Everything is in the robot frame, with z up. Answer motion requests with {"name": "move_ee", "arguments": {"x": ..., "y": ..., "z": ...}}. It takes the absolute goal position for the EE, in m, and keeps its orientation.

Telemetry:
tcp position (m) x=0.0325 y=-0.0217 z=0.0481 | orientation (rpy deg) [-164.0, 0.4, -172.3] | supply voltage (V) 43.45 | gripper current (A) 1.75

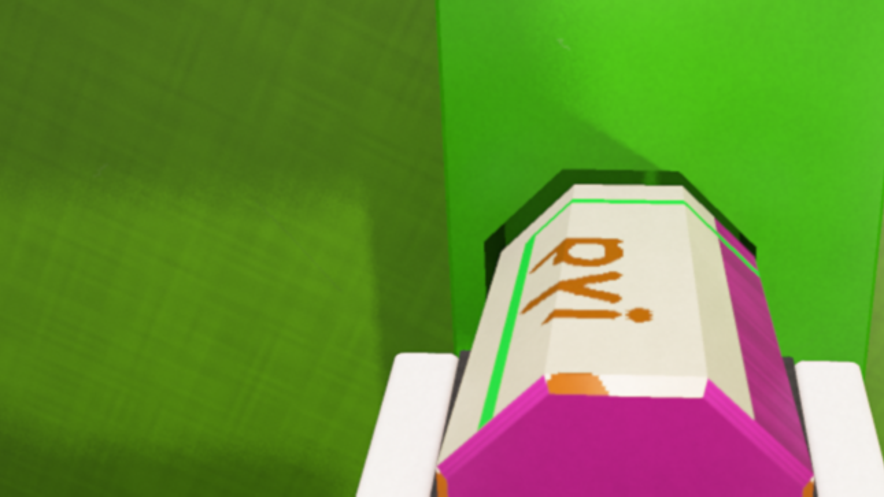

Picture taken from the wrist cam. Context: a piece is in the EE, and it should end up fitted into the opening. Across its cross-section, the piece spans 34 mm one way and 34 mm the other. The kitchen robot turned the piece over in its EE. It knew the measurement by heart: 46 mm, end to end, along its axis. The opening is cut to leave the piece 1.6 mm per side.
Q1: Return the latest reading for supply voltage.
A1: 43.45 V
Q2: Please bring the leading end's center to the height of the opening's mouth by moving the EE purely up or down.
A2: {"name": "move_ee", "arguments": {"x": 0.0325, "y": -0.0217, "z": 0.0478}}
